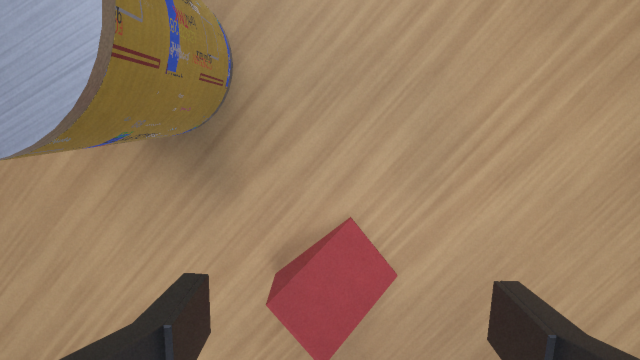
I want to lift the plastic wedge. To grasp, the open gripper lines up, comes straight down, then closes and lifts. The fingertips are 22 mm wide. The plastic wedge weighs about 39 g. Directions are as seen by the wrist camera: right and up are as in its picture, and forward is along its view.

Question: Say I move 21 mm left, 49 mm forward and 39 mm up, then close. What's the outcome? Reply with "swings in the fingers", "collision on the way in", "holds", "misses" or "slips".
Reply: misses

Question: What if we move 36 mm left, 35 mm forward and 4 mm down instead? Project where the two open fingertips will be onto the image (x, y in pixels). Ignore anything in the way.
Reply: [153, 285] and [370, 291]

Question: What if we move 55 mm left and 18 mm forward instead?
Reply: [83, 288] and [326, 294]
